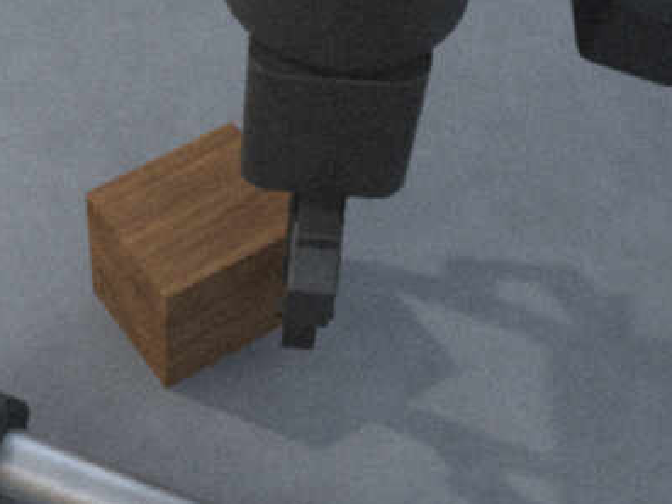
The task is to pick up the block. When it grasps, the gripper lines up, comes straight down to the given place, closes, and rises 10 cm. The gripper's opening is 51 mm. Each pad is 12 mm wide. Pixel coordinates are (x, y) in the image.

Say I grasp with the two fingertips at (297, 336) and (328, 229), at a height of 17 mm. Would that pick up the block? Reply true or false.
false
